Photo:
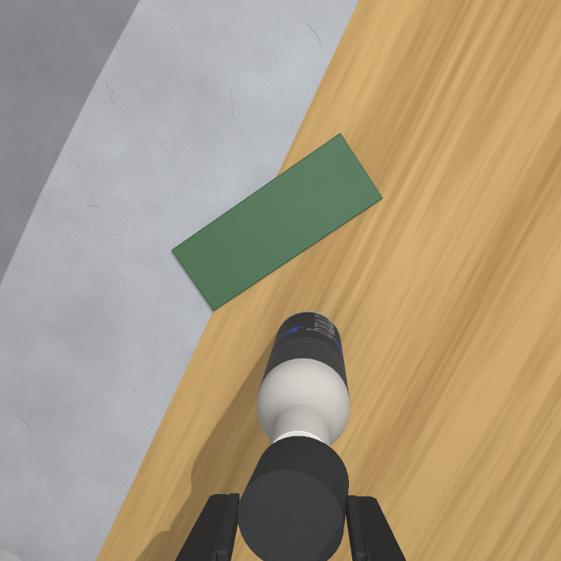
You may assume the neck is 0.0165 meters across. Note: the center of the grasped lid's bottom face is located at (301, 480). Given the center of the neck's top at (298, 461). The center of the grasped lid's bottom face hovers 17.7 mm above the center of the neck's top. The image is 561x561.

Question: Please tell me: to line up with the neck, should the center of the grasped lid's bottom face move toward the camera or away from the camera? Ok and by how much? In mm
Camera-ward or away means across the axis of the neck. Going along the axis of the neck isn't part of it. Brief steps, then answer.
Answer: Leading end at (301, 480), neck at (298, 461)
Gap along the axis ≈ 17.7 mm
Pushed straight on, it lands at (304, 446)
Its miss has a component of 15.1 px toward the camera
Scale that way ≈ 3.65 px/mm
Offset = 15.1 / 3.65 = 4.1 mm
Final answer: 4.1 mm away

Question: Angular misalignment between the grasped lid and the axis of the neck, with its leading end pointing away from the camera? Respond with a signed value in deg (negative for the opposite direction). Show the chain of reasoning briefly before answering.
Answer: Leading end at (301, 480)
10 mm back along its center line: (295, 503)
If it were straight, that would be at (300, 503)
The difference has a component of 0.5 px away from the camera
At about 4.44 px/mm, that's 0.5 / 4.44 = 0.1 mm
Its rear end leans asin(0.1 / 10) = 1° that way, so its leading end points toward the camera
Final answer: -1

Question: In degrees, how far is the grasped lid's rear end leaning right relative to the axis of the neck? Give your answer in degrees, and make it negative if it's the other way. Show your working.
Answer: Leading end at (301, 480)
10 mm back along its center line: (295, 503)
If it were straight, that would be at (300, 503)
The difference has a component of 5.3 px left
At about 4.77 px/mm, that's 5.3 / 4.77 = 1.1 mm
Its rear end leans asin(1.1 / 10) = 6° that way, so its leading end points right
Final answer: -6

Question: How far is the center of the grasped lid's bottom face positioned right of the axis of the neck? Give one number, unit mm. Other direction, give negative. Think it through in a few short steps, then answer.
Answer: Leading end at (301, 480), neck at (298, 461)
Gap along the axis ≈ 17.7 mm
Pushed straight on, it lands at (304, 446)
Its miss has a component of 4.3 px right
Scale that way ≈ 3.87 px/mm
Offset = 4.3 / 3.87 = 1.1 mm
Final answer: 1.1
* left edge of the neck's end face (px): (267, 458)
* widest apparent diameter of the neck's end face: 63 px
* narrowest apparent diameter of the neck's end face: 59 px
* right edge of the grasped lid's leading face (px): (349, 487)
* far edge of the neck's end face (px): (296, 491)
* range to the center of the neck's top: 15.4 cm
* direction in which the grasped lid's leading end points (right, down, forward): [0.18, -0.14, 0.97]
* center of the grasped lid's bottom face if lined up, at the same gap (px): (295, 496)
